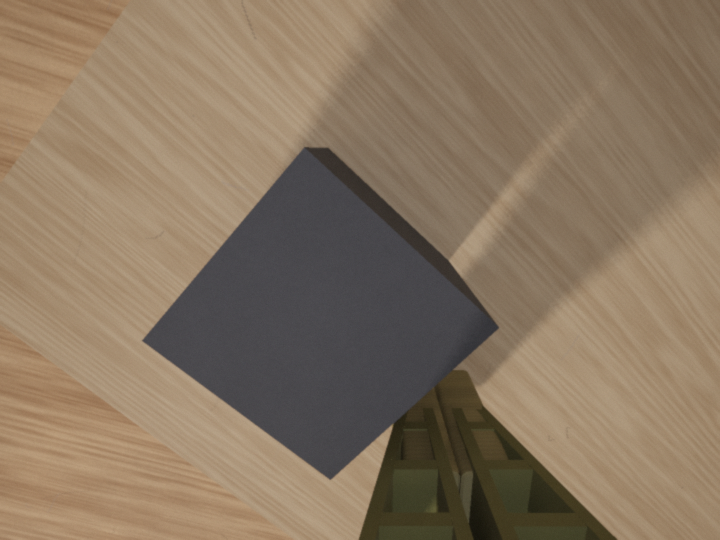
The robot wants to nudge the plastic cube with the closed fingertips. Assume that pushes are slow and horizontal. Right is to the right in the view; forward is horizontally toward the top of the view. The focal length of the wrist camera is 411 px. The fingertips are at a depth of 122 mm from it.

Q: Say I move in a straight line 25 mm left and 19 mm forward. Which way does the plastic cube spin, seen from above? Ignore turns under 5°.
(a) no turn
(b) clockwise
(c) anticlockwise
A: b

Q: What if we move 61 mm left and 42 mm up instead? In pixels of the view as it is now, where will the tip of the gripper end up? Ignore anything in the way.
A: [158, 515]

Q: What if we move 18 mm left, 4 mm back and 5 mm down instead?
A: [368, 398]
